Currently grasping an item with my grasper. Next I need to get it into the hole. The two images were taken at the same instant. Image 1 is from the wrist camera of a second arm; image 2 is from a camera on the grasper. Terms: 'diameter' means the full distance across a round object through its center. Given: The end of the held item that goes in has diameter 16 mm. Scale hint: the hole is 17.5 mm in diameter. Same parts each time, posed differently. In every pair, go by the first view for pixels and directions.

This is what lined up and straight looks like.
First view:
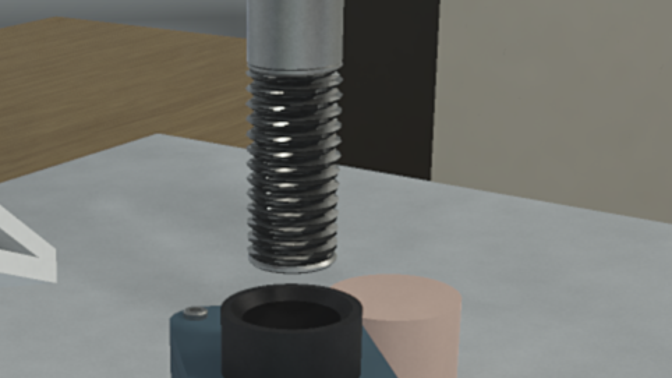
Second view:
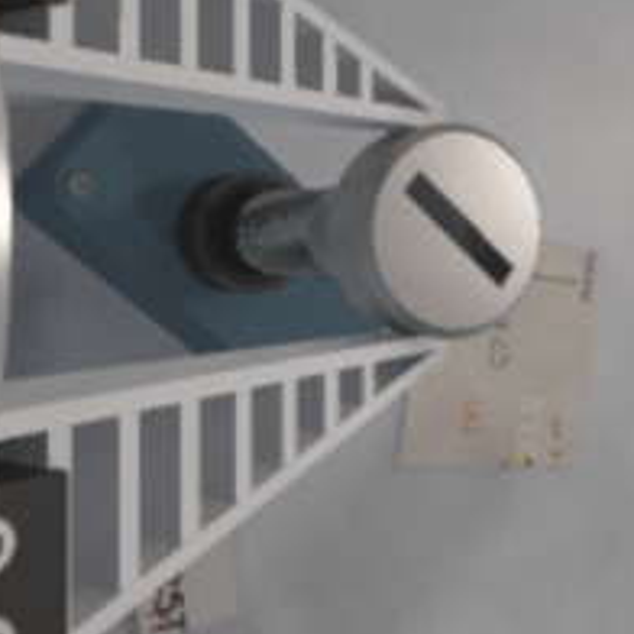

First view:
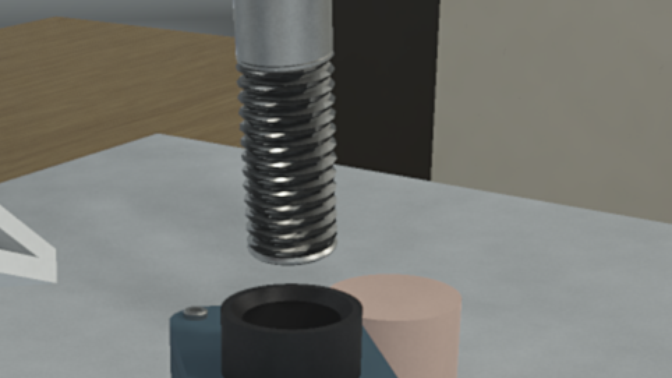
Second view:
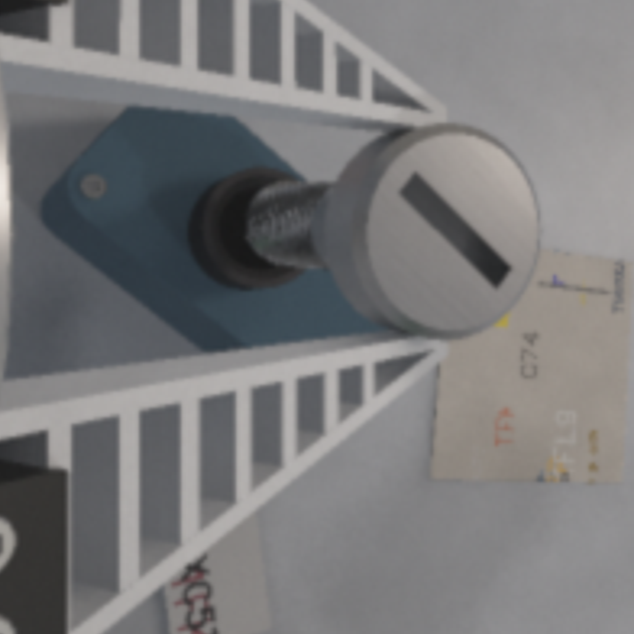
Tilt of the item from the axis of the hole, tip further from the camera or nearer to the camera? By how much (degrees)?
Further, 6°
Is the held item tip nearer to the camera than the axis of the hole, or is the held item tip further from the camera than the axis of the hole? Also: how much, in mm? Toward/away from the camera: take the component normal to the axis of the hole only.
Nearer, 0.3 mm
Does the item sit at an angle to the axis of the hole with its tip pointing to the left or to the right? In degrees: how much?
Right, 3°
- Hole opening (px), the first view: (291, 307)
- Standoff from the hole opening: 11.1 mm

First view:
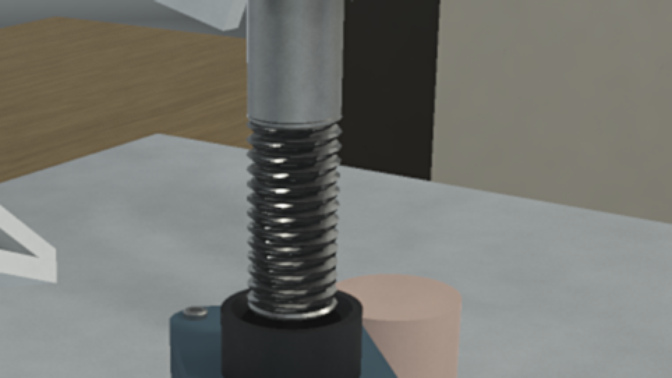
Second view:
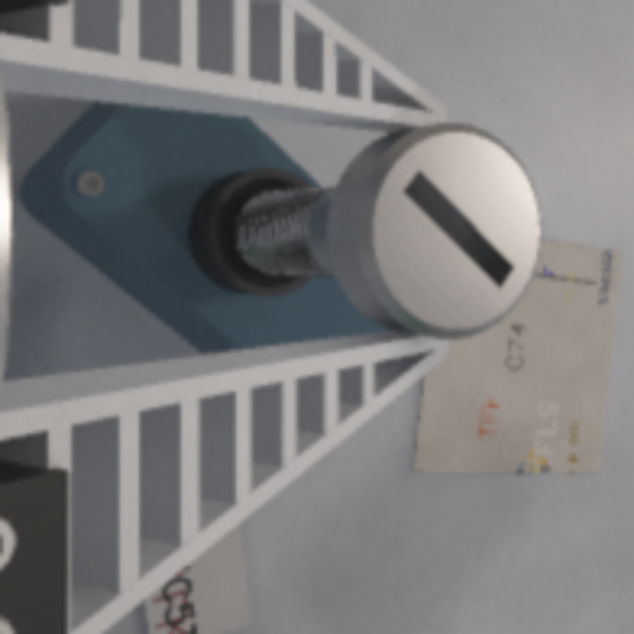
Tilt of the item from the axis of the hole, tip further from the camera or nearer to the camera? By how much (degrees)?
0°
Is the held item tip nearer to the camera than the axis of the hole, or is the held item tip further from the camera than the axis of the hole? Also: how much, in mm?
Nearer, 0.1 mm
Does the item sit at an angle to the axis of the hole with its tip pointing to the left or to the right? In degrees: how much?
0°
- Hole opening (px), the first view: (291, 307)
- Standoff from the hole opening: 0.2 mm

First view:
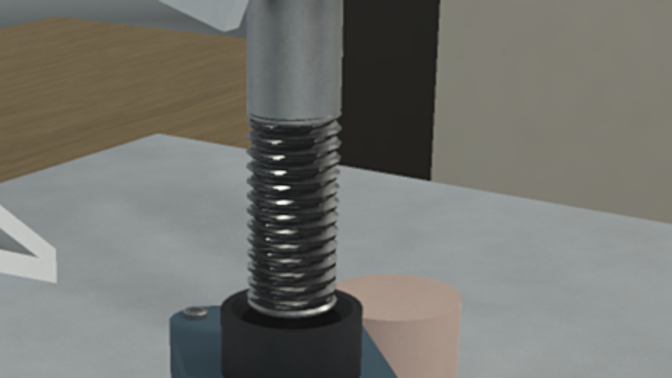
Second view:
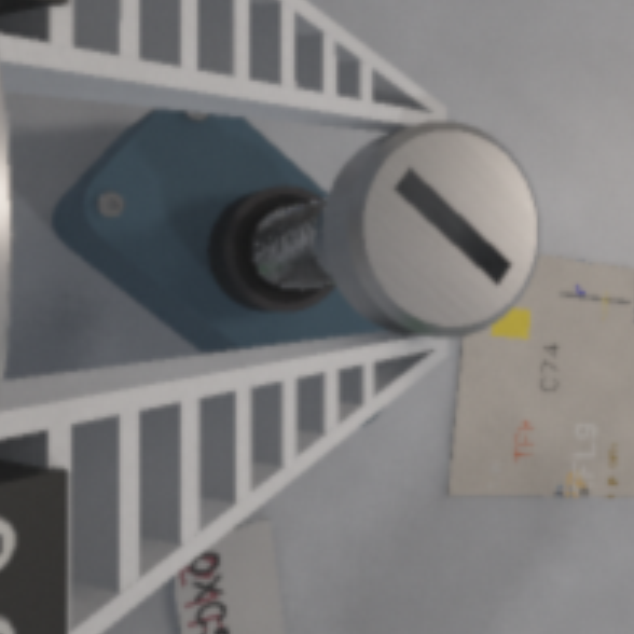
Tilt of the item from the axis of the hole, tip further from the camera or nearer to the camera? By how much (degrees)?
0°
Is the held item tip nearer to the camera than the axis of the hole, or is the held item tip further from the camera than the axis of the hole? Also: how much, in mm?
0.0 mm
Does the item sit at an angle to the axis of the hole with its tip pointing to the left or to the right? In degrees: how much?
0°
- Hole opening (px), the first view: (291, 307)
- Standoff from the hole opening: 0.6 mm

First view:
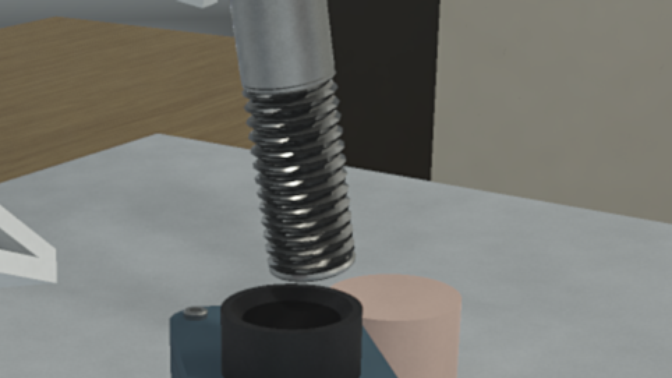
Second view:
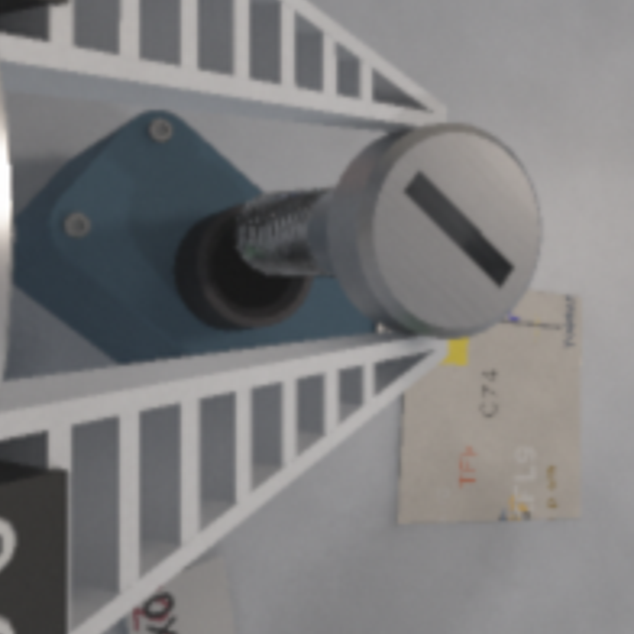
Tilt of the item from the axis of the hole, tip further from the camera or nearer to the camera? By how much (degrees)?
Further, 4°
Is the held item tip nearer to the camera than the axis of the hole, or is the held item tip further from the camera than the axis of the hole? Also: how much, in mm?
Further, 4.2 mm
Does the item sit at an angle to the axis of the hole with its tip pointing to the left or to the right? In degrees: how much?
Right, 8°
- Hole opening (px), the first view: (291, 307)
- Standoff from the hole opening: 6.4 mm

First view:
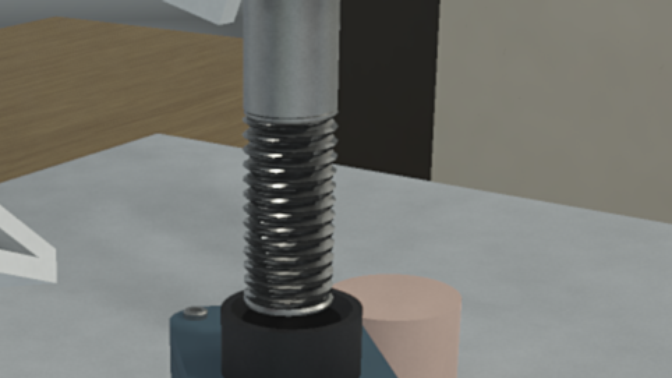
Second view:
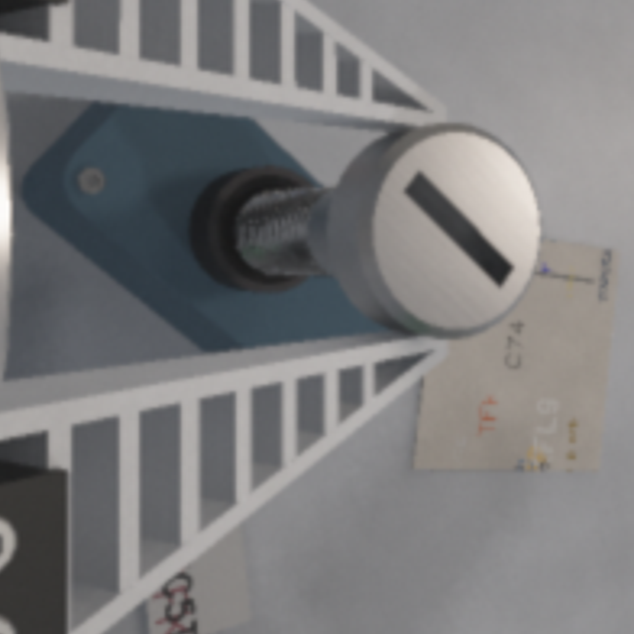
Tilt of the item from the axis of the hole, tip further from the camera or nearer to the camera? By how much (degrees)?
0°
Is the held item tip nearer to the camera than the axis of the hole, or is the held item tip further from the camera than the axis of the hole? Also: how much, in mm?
Nearer, 0.3 mm
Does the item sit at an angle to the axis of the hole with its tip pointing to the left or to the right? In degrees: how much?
0°
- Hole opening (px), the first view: (291, 307)
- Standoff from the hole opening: 1.1 mm
